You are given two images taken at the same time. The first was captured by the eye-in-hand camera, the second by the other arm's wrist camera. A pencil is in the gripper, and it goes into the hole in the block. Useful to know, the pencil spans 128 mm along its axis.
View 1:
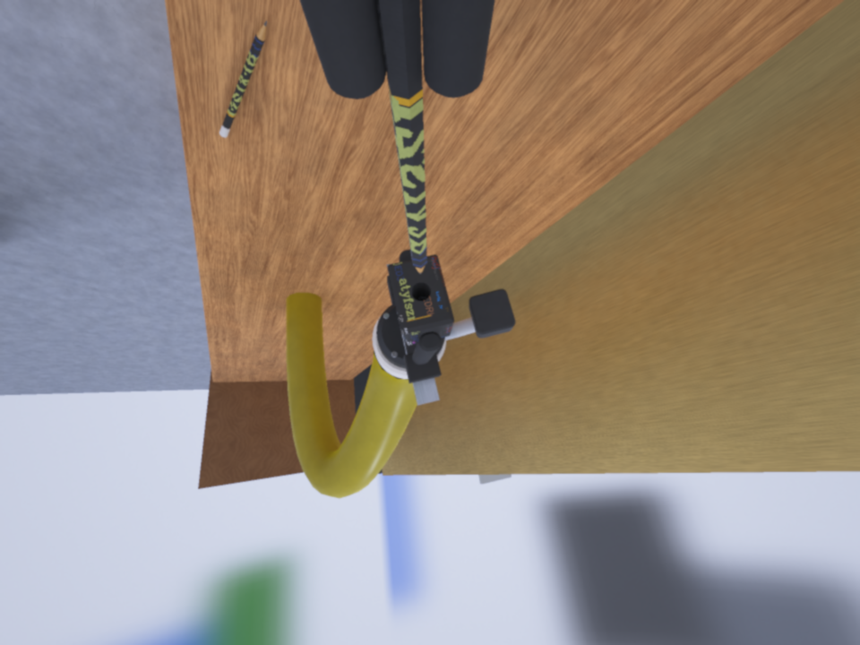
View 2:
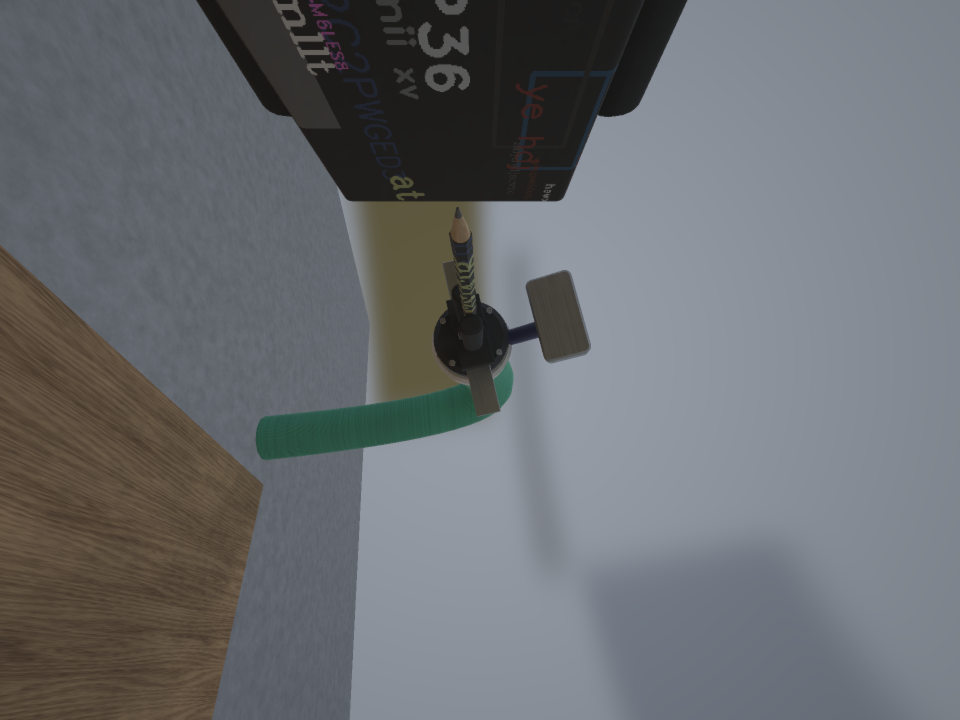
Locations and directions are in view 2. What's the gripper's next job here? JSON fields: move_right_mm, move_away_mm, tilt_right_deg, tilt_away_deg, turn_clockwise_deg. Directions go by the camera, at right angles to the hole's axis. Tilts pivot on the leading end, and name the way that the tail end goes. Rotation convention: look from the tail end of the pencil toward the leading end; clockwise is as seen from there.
{"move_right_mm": 1.2, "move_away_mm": 0.7, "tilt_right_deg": 0, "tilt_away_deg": 0, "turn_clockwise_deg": 0}
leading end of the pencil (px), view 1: (420, 273)
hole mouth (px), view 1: (421, 291)
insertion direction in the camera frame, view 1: [0.01, 0.22, 0.97]
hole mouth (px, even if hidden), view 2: (455, 139)
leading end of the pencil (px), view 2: (457, 208)
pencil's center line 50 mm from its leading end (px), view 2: (465, 274)
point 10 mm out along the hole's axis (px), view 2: (458, 171)
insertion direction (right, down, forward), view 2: [0.00, -0.12, -0.99]
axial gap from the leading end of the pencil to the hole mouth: 24.5 mm
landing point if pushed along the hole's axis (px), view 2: (450, 143)
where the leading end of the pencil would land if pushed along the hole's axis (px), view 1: (421, 289)
